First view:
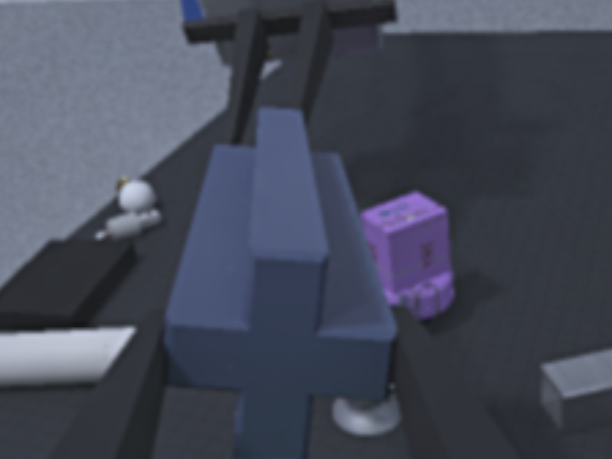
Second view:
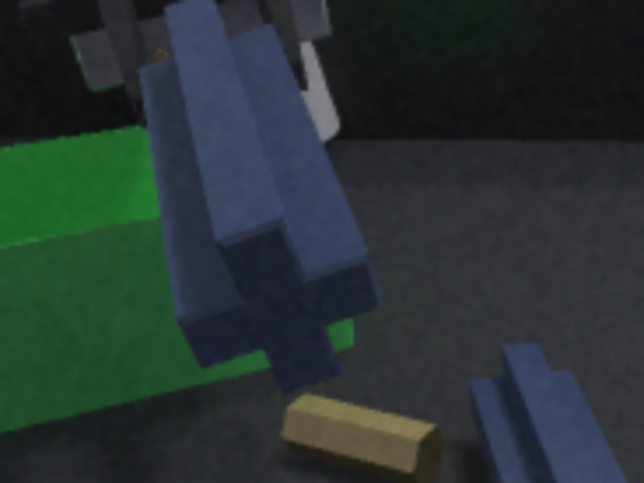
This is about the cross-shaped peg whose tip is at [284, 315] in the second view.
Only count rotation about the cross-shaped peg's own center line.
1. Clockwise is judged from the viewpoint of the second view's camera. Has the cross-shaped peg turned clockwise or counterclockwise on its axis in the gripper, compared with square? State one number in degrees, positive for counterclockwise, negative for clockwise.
6
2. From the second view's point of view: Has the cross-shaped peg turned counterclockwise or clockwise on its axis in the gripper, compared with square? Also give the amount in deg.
6° counterclockwise
